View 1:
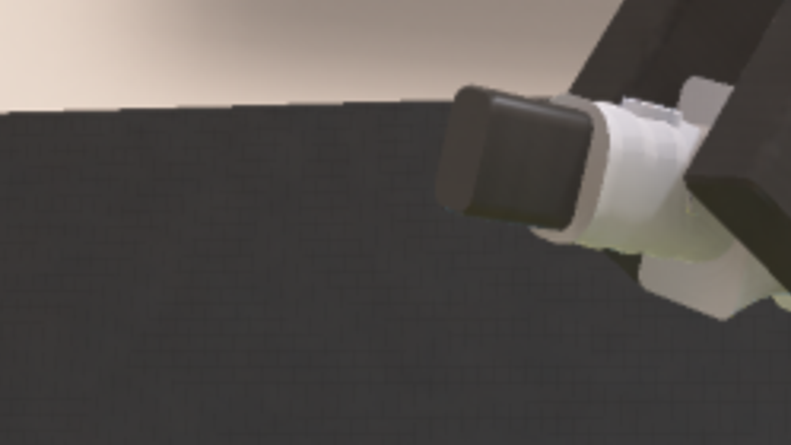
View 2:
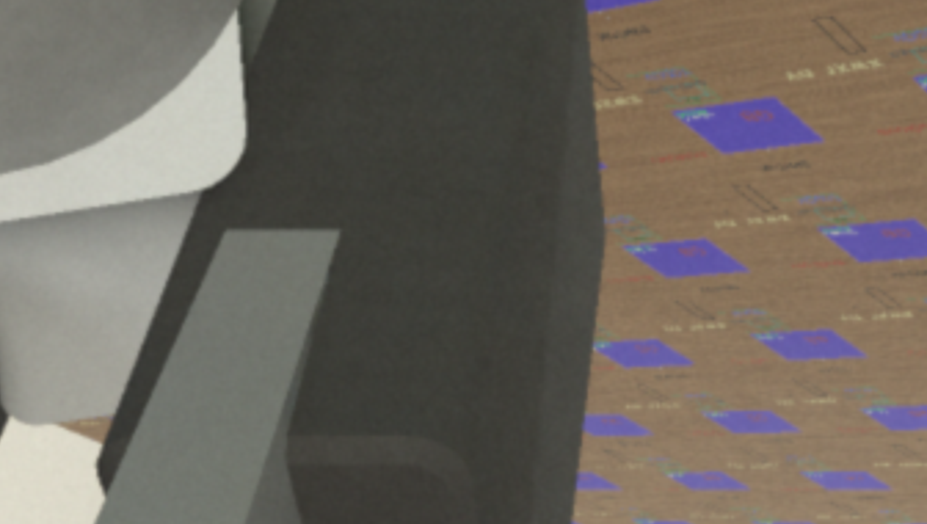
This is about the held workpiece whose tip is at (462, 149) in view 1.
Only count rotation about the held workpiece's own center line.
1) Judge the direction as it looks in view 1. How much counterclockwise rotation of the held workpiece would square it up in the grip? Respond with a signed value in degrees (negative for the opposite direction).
9.9
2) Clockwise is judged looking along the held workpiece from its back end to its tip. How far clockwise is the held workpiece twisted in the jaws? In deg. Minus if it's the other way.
-9.9
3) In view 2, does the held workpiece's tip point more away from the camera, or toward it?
Away
